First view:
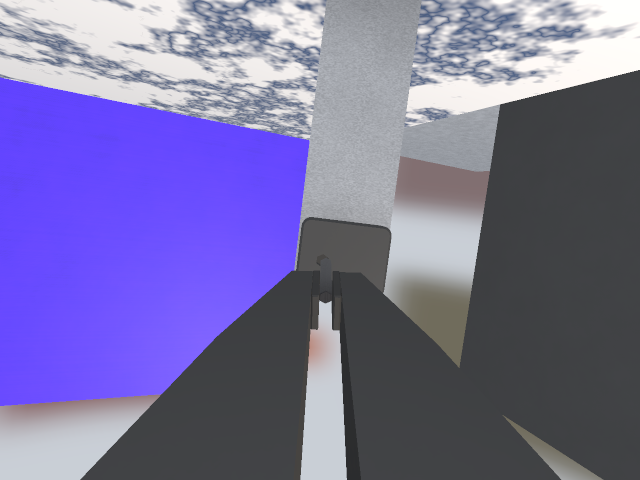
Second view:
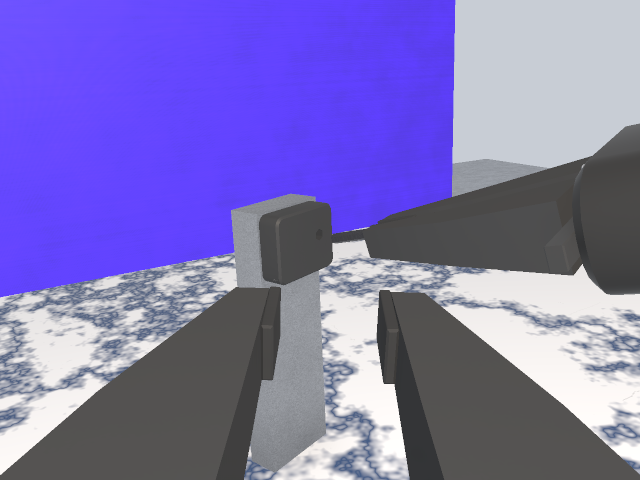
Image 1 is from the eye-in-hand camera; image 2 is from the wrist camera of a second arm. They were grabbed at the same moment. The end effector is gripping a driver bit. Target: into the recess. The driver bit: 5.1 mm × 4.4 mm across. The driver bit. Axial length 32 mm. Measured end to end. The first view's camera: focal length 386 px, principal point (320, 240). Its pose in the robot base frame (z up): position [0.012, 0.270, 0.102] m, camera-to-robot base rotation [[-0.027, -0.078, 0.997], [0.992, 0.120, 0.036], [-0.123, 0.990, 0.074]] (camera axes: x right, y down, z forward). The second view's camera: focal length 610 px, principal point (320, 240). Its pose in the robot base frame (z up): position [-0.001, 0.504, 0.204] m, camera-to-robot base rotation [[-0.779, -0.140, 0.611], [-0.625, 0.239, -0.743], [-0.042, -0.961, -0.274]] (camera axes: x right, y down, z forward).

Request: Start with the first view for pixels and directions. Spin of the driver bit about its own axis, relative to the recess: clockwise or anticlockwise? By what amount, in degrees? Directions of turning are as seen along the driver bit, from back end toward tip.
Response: 6 degrees anticlockwise
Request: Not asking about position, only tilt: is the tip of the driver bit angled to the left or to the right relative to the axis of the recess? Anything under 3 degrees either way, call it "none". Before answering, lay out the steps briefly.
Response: Tip at (325, 262)
30 mm back along its center line: (325, 294)
If it were straight, that would be at (329, 274)
The difference has a component of 3.6 px to the left
At about 2.84 px/mm, that's 3.6 / 2.84 = 1.3 mm
Its back end leans asin(1.3 / 30) = 2° that way, so its tip points to the right
Final answer: none
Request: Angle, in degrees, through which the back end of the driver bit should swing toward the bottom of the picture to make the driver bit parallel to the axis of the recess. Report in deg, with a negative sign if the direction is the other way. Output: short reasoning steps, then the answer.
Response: Tip at (325, 262)
30 mm back along its center line: (325, 294)
If it were straight, that would be at (329, 274)
The difference has a component of 20.7 px toward the bottom of the picture
At about 2.81 px/mm, that's 20.7 / 2.81 = 7.4 mm
Its back end leans asin(7.4 / 30) = 14° that way, so its tip points toward the top of the picture
Final answer: -14
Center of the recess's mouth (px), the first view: (322, 260)
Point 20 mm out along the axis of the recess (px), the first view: (324, 267)
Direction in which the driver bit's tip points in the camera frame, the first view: [0.02, -0.32, 0.95]
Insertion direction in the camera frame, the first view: [-0.03, -0.08, 1.00]
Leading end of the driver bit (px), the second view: (333, 238)
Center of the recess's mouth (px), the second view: (319, 234)
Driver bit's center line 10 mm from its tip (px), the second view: (349, 236)
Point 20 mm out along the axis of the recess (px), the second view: (351, 240)
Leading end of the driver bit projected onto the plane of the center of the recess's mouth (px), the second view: (317, 236)
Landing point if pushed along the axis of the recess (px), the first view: (324, 259)
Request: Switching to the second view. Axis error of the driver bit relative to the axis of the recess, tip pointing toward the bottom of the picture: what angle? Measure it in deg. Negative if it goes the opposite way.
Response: +14
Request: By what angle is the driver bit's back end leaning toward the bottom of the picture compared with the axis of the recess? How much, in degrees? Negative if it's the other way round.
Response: -14
